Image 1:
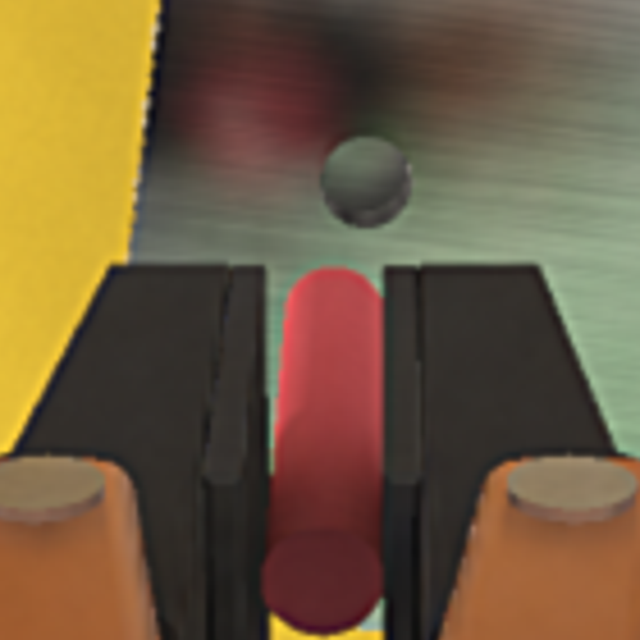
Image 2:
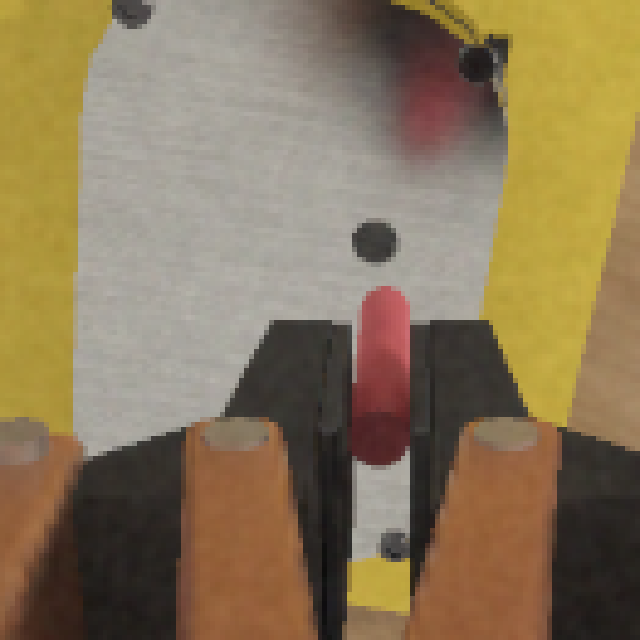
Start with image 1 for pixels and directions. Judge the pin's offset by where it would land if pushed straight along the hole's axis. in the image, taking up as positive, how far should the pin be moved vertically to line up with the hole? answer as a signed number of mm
+2 mm
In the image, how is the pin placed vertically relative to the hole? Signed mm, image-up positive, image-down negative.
-2 mm
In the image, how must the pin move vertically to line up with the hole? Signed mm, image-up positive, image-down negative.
+2 mm
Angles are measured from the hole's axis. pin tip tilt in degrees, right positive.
4
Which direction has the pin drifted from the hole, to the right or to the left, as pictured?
It has drifted to the left.
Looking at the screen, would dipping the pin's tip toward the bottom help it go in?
Yes
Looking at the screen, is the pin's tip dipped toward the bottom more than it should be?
No
